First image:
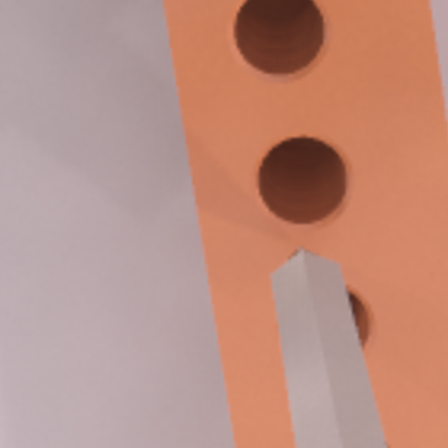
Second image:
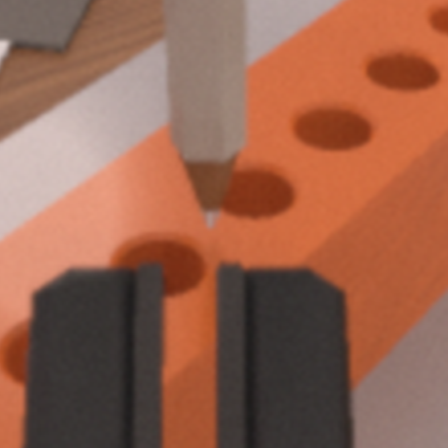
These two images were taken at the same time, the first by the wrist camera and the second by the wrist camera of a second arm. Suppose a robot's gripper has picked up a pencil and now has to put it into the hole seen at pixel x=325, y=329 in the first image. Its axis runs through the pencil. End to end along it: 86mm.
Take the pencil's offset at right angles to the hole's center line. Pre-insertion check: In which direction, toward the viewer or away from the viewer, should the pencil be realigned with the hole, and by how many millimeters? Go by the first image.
Away from the viewer, 10.6 mm

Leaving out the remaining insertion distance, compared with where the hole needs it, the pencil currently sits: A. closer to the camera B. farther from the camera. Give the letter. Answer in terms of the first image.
A

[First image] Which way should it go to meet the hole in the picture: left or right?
Right

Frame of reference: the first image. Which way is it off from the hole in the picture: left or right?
Left

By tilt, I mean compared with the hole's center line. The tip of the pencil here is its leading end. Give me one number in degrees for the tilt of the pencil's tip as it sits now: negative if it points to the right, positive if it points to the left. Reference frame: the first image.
+3°
